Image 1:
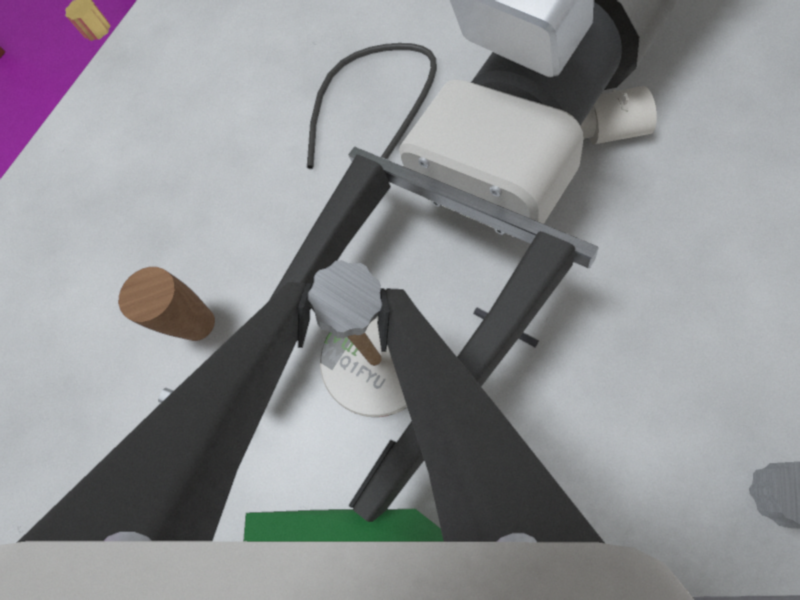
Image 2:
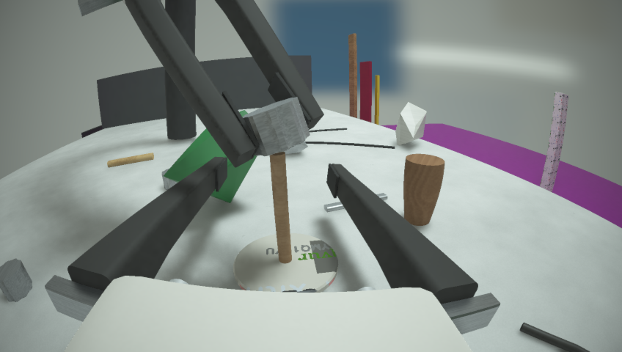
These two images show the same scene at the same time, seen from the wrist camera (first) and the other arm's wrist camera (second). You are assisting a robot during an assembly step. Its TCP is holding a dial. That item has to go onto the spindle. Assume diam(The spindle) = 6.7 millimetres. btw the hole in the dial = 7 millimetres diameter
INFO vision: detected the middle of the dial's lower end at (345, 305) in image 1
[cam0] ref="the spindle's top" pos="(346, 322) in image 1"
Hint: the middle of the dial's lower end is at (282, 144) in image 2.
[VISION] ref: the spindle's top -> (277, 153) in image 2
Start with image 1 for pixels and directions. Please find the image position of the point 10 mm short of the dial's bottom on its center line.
(345, 299)
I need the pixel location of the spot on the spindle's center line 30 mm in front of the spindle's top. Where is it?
(323, 291)
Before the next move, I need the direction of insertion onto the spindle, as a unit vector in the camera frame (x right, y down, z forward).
[0.13, 0.34, 0.93]
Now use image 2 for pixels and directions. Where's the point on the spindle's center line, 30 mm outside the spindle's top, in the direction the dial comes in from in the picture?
(273, 81)
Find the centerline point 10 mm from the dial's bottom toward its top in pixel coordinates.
(273, 121)
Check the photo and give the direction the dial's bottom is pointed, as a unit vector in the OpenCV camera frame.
[0.31, 0.88, 0.35]
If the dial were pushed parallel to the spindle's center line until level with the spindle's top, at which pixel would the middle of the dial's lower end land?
(282, 155)
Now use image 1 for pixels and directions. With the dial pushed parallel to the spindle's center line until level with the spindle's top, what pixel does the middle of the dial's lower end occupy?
(348, 309)
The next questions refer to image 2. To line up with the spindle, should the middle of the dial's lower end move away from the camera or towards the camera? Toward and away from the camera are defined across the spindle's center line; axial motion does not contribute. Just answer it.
away
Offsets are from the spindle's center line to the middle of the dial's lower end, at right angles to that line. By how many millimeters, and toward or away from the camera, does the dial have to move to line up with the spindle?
4 mm away from the camera.
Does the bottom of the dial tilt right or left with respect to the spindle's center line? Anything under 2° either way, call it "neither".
right
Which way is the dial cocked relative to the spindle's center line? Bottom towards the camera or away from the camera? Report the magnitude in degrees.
0.4° away
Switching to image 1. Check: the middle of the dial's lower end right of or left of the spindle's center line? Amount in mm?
0 mm
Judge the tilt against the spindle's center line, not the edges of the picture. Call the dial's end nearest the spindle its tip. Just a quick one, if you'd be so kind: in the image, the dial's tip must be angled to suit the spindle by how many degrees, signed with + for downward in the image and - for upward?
+8.7°
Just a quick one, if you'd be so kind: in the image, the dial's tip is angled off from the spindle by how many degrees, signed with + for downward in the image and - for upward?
-8.7°
